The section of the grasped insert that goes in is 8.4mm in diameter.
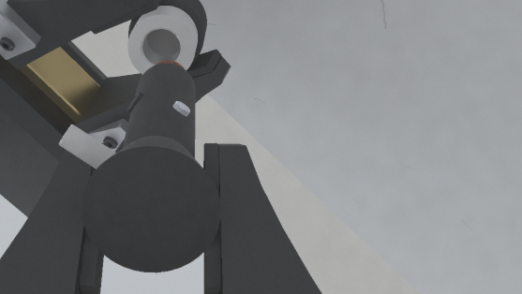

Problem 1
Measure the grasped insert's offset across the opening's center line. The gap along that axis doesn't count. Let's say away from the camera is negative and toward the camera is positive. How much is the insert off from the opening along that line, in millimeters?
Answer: -2 mm

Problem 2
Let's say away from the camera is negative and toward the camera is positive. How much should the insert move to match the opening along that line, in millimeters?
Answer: +2 mm

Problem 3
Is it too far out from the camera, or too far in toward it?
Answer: Too far out from the camera, 2 mm.

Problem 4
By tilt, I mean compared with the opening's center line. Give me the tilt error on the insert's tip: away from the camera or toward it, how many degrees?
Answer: Away from the camera, 2°

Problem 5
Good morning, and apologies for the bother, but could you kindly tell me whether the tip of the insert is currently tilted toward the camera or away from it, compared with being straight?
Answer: Away

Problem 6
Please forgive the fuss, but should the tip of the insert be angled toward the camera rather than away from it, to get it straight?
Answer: Yes

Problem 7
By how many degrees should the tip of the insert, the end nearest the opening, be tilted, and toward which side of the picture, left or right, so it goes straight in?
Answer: 3° to the right

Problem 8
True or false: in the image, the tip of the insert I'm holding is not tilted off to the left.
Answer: False

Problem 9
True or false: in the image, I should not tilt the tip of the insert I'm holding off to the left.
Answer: True

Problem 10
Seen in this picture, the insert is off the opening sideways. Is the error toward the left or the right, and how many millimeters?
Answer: Toward the right, 4 mm
